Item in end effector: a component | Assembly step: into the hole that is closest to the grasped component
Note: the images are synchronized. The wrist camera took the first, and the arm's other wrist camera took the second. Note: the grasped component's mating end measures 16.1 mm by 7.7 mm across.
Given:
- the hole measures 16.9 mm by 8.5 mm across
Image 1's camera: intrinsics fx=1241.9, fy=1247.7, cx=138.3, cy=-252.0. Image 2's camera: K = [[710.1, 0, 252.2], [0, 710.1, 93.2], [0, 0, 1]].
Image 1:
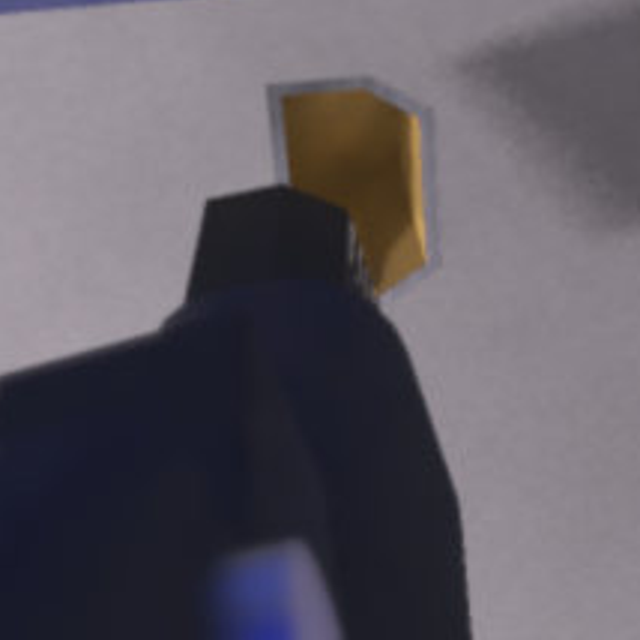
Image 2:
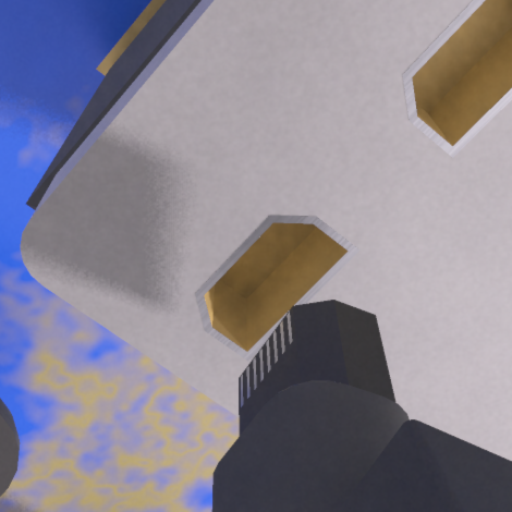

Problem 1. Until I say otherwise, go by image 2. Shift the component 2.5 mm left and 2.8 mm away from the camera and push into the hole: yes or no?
No. That move goes the wrong way. Swing the component's rear end 12 degrees toward the camera, pivoting on its tip. Turn it 13 degrees clockwise, as seen from its rear end. Move the component 2.5 mm left and 2.8 mm toward the camera. Then slide it straight in.
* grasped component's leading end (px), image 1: (312, 304)
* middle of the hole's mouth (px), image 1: (356, 198)
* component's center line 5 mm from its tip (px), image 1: (308, 364)
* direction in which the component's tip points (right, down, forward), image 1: [0.18, -0.23, 0.96]
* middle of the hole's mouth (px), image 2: (267, 281)
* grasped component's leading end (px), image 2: (298, 352)
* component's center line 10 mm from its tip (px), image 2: (308, 446)
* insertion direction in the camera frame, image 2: [-0.02, -0.31, 0.95]
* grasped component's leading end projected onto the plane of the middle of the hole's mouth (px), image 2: (292, 301)
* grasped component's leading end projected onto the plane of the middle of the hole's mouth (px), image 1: (297, 200)
